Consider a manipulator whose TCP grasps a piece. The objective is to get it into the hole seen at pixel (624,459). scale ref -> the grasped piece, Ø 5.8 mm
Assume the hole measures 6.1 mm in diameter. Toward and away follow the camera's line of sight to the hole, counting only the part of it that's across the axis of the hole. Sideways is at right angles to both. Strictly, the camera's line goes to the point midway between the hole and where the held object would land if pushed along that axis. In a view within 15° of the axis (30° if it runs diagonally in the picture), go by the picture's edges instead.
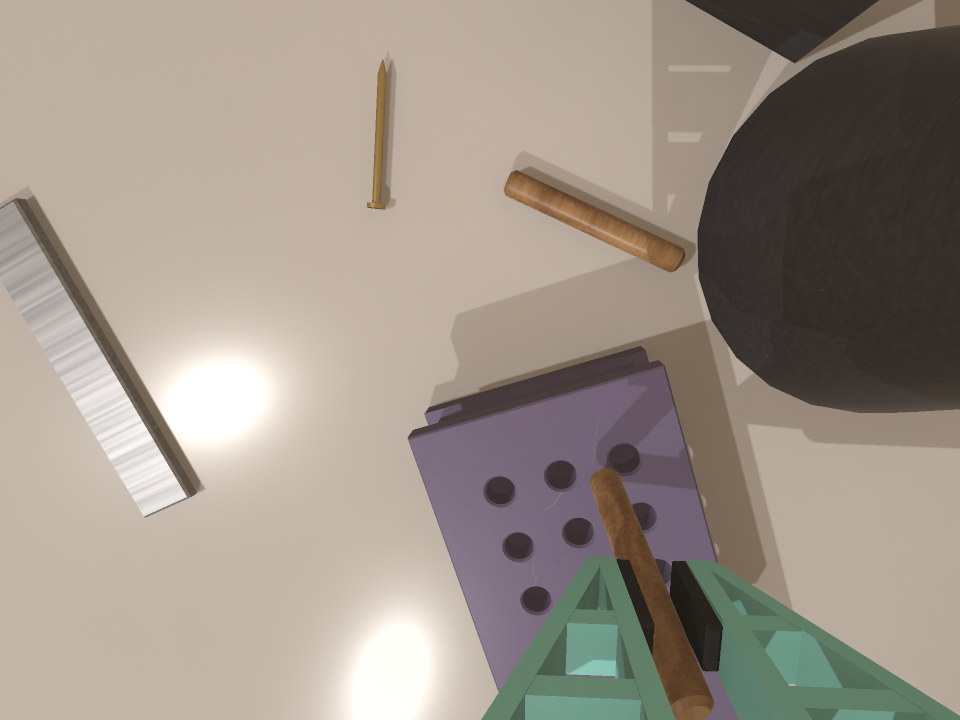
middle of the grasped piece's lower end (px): [603, 476]
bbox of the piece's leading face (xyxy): [592, 468, 613, 484]
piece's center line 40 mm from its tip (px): [689, 702]
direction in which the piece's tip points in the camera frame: [-0.06, -0.51, 0.86]
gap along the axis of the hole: 3.3 mm
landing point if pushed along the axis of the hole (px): [601, 469]
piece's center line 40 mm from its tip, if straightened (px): [649, 618]
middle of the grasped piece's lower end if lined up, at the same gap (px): [627, 466]
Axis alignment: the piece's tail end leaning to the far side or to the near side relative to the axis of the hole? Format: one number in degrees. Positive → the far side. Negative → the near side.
22.0
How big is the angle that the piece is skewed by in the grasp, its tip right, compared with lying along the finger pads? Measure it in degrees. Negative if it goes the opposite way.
-6.9
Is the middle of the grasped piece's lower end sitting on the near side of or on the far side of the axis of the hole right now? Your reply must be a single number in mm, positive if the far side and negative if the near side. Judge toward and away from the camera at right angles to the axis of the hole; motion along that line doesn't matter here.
0.5
